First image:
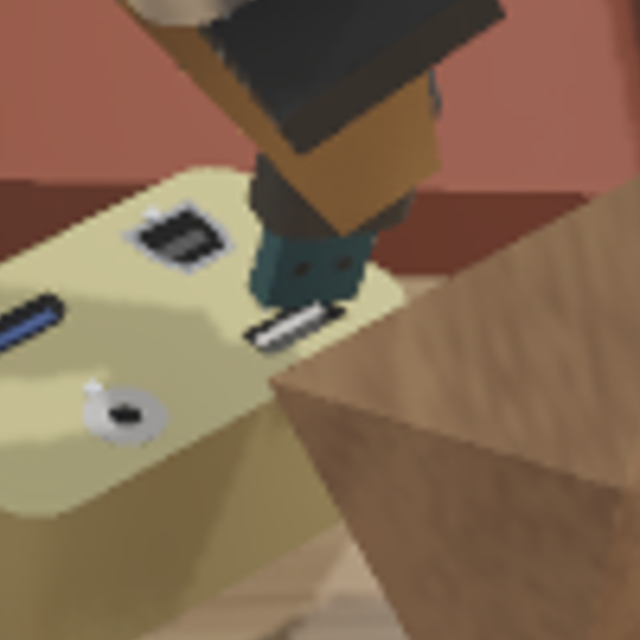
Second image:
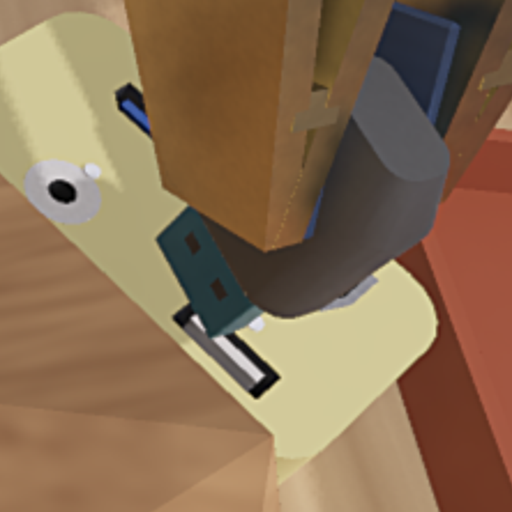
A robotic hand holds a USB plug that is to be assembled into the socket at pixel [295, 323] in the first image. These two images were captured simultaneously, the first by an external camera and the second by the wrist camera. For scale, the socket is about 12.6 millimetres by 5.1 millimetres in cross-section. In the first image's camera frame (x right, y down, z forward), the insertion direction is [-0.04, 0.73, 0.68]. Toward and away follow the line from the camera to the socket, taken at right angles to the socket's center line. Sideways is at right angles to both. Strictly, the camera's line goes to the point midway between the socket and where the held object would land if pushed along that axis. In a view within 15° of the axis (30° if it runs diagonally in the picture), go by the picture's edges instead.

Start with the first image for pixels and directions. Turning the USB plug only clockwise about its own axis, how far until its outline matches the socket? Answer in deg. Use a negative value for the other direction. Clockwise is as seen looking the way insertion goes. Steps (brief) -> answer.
Across its bottom, its midline runs from (253, 300) to (349, 287)
Matched to the socket, that would run from (262, 311) to (340, 277)
So it's rolled about 17° clockwise
So: -17
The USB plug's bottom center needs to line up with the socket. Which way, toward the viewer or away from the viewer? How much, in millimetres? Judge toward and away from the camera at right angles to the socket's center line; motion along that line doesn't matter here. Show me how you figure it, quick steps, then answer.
The first image: bottom at (301, 293), socket at (295, 323)
The second image: bottom at (198, 283), socket at (225, 347)
Let g be the gap along the axis, d the offset away from the first image's camera, and s the offset to the right in the first image
s ≈ 0.4 mm
In the first image it looks 3.3 mm out along the axis: 0.77 g + 0.64 d = 3.3
In the second image it looks -6.2 mm across the axis (right is positive): 0.79 d + 0.61 s = -6.2
Solving: g = 11.1 mm, d = -8.2 mm
So: 8.2 mm away
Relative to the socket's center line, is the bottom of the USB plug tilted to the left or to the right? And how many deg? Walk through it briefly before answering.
Bottom at (301, 293)
10 mm back along its center line: (322, 223)
If it were straight, that would be at (309, 222)
The difference has a component of 12.5 px to the right
At about 9.29 px/mm, that's 12.5 / 9.29 = 1.3 mm
Its upper end leans asin(1.3 / 10) = 7° that way, so its bottom points to the left
So: 7 degrees left
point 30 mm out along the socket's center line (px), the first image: (319, 112)
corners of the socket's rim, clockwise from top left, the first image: (238, 334), (320, 290), (351, 313), (269, 358)
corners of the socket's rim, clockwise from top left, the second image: (169, 317), (196, 295), (283, 377), (256, 401)
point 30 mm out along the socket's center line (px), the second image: (370, 191)
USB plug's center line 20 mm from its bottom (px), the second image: (299, 194)
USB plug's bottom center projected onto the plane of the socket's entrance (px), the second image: (155, 335)
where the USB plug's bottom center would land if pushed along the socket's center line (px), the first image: (292, 370)
